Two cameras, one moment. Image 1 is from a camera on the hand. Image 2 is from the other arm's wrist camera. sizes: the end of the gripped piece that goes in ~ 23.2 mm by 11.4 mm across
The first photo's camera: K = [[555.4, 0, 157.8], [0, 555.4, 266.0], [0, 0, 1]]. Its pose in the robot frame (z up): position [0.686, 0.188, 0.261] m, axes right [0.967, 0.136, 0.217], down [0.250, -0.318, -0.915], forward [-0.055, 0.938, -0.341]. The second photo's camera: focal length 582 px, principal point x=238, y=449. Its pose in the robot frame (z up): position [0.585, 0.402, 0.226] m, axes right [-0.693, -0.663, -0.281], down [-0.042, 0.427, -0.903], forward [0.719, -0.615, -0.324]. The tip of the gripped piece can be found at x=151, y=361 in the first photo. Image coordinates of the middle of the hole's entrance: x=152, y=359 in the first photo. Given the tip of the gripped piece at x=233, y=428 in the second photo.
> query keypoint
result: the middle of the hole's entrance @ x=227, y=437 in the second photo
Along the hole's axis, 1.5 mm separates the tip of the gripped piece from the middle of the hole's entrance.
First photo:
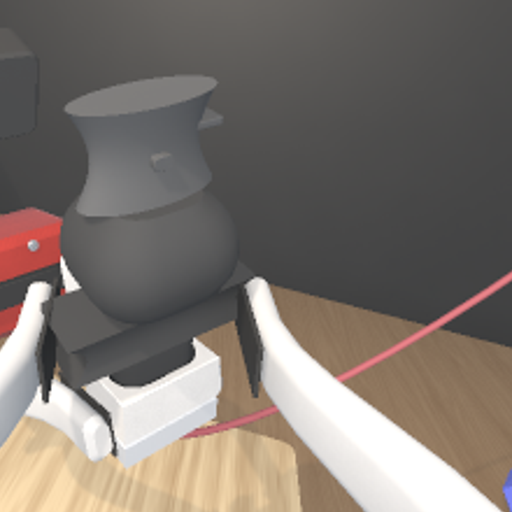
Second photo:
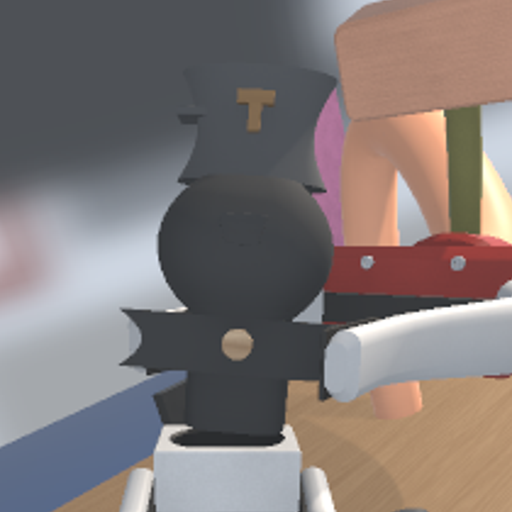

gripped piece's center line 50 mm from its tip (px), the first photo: x=147, y=198
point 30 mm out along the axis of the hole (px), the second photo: x=226, y=302
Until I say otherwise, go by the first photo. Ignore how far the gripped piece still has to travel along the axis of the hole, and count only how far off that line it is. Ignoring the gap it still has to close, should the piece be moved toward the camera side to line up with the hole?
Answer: No
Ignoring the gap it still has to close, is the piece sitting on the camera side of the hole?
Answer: Yes
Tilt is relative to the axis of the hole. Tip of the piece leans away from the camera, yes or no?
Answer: Yes
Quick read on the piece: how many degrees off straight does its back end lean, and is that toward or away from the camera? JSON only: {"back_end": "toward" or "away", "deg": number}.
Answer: {"back_end": "toward", "deg": 7}
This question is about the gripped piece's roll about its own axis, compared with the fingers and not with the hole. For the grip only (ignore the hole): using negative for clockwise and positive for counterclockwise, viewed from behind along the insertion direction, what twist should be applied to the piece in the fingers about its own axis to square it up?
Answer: -29°
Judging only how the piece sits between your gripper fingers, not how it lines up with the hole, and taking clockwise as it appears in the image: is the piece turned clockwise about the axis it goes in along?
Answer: No
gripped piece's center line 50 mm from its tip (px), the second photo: x=250, y=196
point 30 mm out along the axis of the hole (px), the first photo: x=150, y=264
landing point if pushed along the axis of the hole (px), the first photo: x=152, y=366
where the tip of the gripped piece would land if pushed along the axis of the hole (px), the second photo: x=233, y=434
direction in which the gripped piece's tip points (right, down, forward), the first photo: [0.01, 0.79, 0.61]
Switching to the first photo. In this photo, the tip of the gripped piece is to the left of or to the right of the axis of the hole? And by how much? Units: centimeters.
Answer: 0.00 cm
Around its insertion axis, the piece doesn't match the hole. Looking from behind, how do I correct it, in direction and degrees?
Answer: Counter-clockwise by 5°
